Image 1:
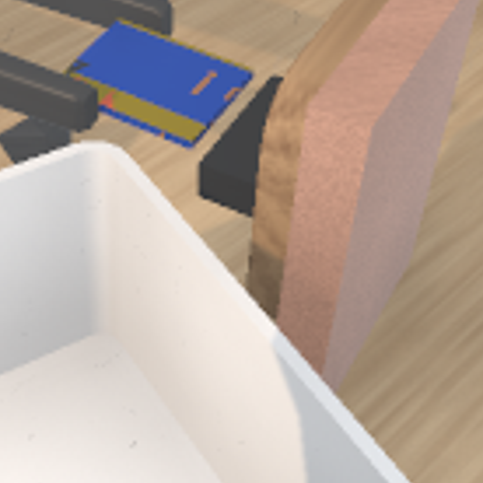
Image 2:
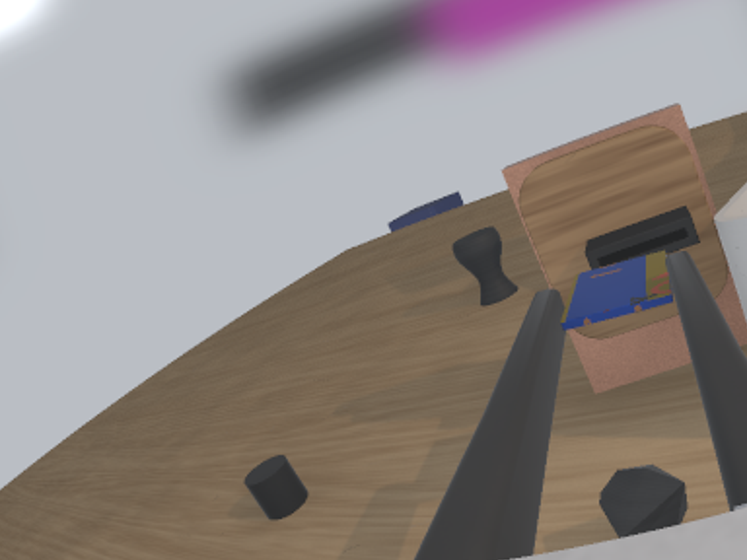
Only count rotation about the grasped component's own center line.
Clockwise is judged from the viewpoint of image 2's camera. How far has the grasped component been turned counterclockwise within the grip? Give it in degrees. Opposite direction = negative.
0
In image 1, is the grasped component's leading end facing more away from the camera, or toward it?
toward
